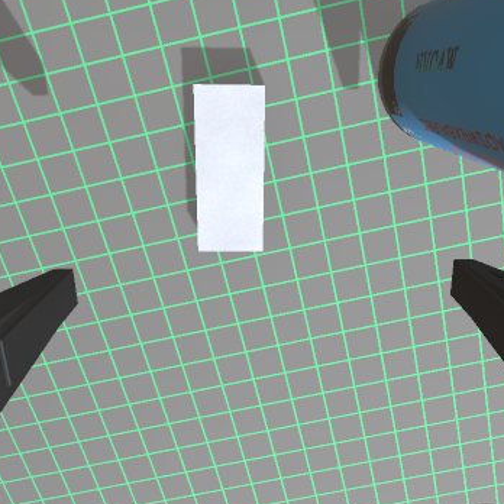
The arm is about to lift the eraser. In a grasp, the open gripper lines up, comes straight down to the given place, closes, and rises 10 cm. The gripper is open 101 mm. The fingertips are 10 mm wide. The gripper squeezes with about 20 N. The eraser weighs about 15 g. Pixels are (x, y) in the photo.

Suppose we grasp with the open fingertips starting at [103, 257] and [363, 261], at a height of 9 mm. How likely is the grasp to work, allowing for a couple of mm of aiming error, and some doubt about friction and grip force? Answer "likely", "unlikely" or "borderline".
borderline
